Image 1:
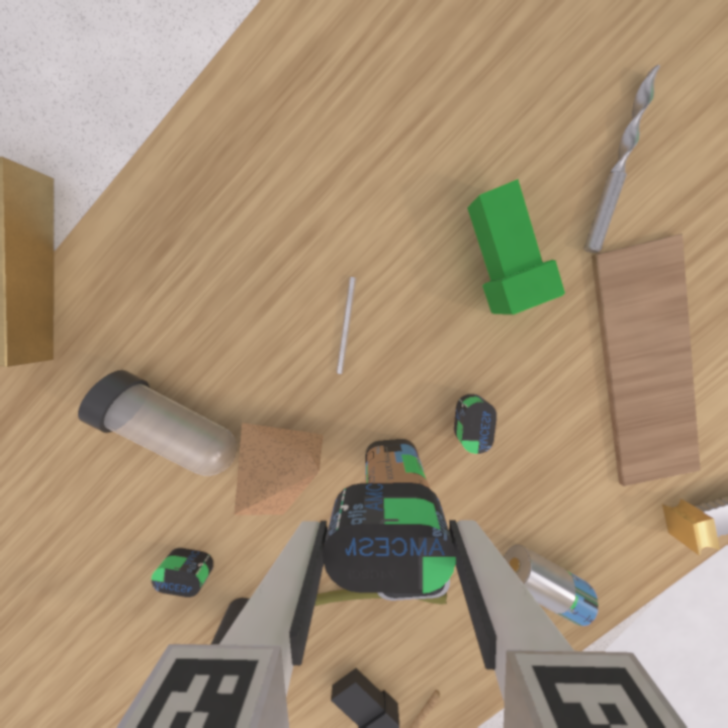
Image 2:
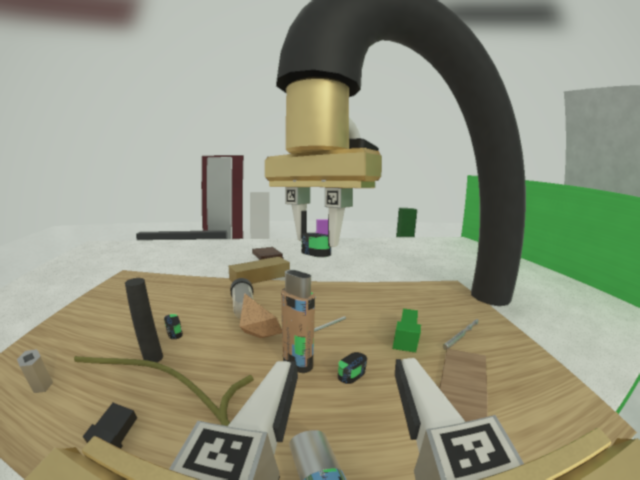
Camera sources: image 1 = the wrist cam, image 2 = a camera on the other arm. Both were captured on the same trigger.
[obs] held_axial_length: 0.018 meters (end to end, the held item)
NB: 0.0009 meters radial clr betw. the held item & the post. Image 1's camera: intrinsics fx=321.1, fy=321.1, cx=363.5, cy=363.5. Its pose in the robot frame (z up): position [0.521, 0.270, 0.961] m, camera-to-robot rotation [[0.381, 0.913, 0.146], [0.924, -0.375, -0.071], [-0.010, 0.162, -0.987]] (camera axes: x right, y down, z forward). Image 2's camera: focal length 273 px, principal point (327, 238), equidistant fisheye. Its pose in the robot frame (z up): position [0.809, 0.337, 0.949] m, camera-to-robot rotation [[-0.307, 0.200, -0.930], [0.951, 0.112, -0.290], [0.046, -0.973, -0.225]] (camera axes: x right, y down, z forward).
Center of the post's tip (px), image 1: (412, 583)
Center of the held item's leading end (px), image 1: (387, 511)
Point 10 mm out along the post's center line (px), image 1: (417, 610)
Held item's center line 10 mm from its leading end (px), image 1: (387, 535)
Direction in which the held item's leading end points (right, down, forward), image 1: [0.05, -0.18, 0.98]
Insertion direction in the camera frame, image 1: [0.01, -0.16, 0.99]
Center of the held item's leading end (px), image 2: (316, 253)
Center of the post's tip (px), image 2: (298, 273)
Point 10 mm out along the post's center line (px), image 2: (298, 262)
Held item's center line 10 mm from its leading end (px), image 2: (316, 243)
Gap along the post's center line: 9 mm
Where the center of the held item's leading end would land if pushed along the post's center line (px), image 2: (315, 263)
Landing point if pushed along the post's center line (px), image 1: (385, 493)
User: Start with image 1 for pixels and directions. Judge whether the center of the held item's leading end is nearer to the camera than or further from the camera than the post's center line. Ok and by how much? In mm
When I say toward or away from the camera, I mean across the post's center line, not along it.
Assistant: 33 mm nearer
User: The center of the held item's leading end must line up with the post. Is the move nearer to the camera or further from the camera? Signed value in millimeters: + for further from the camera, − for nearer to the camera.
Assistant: 33
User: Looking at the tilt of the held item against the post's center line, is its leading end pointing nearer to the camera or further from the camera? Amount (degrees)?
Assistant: 0.5° nearer
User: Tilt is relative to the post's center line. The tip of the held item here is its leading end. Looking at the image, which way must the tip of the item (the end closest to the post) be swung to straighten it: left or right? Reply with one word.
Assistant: left
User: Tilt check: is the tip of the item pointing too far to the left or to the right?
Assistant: right
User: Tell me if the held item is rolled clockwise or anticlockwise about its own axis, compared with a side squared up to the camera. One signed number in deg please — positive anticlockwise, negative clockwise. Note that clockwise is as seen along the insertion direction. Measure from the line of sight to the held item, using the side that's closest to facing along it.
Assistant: 0.0
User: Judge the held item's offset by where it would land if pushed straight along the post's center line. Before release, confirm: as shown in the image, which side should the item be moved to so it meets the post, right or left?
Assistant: Right
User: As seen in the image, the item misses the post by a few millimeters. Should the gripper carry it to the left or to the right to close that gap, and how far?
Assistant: To the right, 5 mm
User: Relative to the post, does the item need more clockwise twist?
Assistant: No.
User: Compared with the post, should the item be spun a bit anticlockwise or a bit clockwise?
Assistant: anticlockwise
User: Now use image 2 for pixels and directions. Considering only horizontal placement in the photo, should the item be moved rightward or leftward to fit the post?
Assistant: It should be moved leftward.
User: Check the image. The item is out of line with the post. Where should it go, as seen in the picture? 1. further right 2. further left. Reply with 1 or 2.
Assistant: 2
